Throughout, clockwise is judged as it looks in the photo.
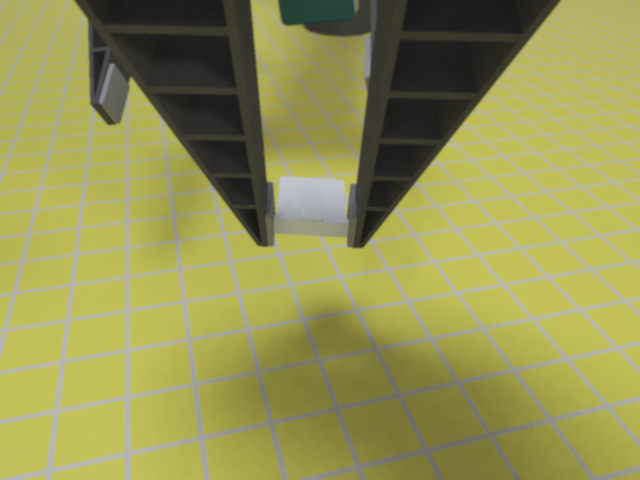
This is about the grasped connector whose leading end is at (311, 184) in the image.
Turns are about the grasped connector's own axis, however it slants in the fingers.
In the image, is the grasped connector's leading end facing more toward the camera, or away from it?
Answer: away
